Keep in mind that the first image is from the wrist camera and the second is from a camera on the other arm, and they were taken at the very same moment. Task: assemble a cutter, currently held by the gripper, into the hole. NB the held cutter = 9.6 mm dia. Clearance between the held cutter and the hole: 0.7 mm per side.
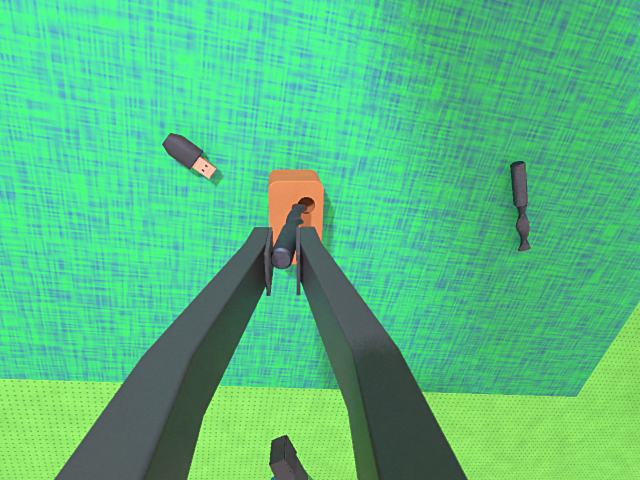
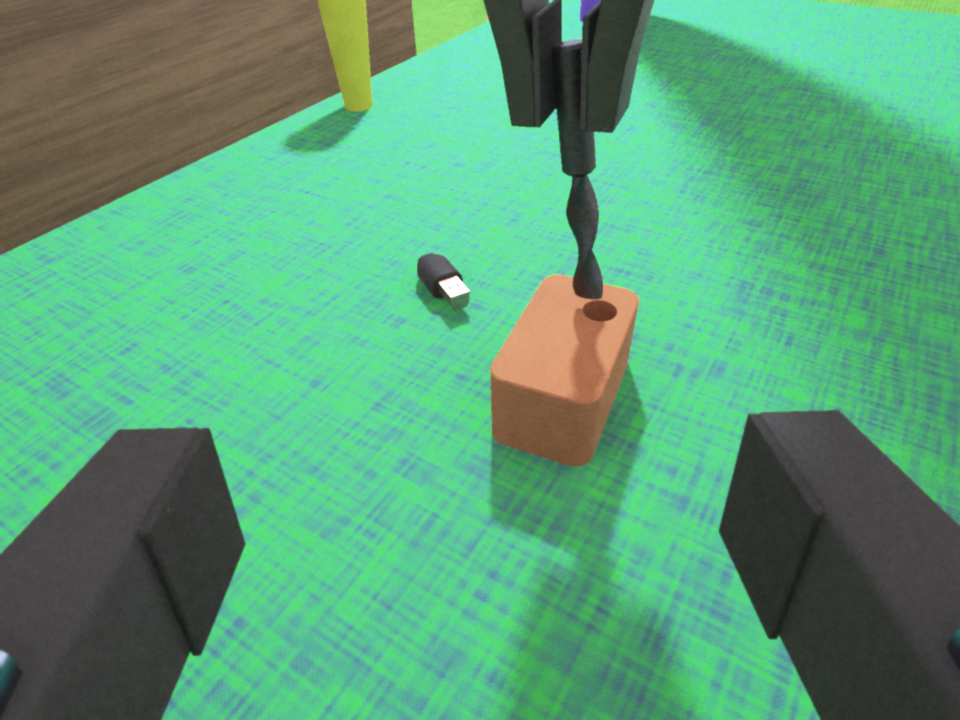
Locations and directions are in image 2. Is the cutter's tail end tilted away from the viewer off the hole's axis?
yes

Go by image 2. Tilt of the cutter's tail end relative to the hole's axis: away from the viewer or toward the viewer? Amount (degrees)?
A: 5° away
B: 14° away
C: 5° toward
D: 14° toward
A

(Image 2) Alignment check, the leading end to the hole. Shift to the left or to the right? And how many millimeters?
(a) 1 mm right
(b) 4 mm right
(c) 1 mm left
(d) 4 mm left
b

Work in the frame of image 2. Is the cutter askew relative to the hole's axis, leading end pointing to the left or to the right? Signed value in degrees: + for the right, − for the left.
9

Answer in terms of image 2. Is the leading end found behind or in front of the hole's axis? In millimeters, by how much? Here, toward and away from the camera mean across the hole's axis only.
behind, 1 mm

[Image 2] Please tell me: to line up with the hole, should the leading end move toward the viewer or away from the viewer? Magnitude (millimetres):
toward, 1 mm
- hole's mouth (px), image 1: (306, 205)
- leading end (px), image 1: (299, 207)
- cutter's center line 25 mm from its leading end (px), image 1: (294, 221)
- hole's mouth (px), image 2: (599, 310)
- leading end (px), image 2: (588, 295)
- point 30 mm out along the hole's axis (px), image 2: (610, 228)
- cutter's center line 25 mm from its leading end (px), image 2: (583, 222)
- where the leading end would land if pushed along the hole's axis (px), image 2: (587, 306)
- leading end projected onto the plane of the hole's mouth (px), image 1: (299, 204)

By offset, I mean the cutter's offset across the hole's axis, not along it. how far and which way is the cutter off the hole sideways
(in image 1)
4 mm left

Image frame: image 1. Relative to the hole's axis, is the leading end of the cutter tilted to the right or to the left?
right

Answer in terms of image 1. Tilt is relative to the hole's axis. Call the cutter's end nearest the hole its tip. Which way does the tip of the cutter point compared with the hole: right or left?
Right
